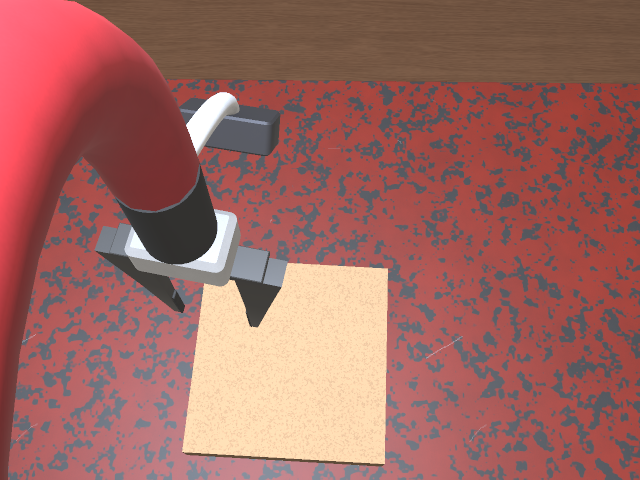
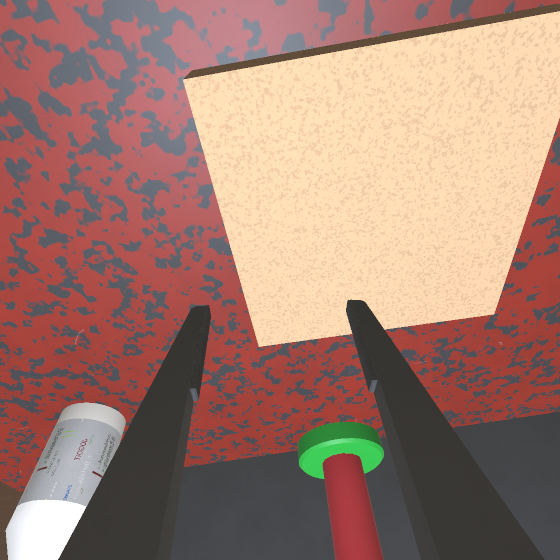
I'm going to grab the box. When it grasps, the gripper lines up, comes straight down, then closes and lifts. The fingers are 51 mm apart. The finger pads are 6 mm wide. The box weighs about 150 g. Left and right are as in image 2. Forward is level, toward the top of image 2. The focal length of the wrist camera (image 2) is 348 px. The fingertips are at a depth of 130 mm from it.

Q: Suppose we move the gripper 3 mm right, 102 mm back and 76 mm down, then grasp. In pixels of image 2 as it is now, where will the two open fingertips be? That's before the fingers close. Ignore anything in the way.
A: (242, 341) and (312, 338)

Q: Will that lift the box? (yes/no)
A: no

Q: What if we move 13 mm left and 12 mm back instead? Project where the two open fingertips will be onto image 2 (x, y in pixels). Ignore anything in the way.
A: (179, 333) and (309, 328)

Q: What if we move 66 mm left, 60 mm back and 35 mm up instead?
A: (51, 487) and (181, 480)

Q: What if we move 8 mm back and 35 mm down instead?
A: (220, 271) and (329, 267)

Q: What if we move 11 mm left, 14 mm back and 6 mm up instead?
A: (185, 348) and (318, 343)
